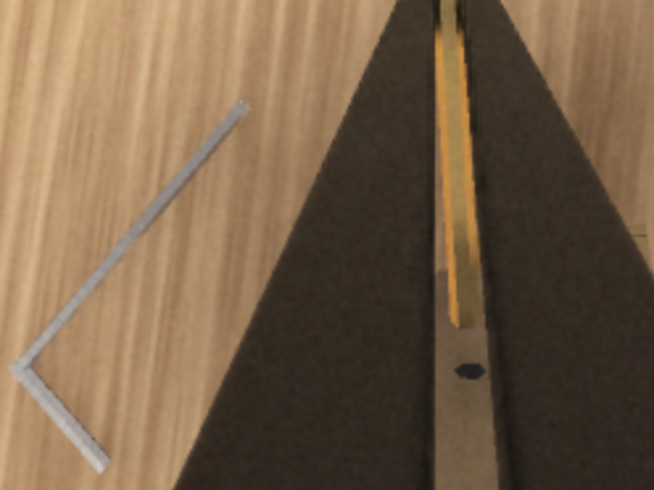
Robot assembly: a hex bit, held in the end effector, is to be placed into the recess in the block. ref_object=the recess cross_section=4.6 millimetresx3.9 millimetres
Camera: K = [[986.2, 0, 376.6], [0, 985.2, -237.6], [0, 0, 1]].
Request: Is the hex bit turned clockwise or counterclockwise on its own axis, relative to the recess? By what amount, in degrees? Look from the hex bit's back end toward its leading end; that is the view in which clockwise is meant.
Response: Can't tell exactly from this view: probably between 21° clockwise and 16° counterclockwise. I'd look again from closer, or from another side.
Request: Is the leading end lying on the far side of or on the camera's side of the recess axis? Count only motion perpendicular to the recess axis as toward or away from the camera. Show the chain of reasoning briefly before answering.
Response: Leading end at [465, 322], recess at [470, 371]
Gap along the axis ≈ 2.9 mm
Pushed straight in, it lands at [466, 344]
Its miss has a component of 27.2 px away from the camera
Scale that way ≈ 3.67 px/mm
Offset = 27.2 / 3.67 = 7.4 mm
So: far side
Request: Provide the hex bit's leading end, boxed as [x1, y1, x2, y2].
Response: [451, 316, 480, 329]
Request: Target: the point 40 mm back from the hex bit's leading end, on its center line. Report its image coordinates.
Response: [449, 38]
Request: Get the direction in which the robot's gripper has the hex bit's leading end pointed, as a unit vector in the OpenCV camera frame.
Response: [0.05, 1.00, -0.07]
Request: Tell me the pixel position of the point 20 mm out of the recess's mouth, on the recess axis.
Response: [461, 217]
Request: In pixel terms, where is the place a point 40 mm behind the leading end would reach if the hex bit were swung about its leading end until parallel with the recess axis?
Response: [449, 37]
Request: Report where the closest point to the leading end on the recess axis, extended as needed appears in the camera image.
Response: [468, 348]
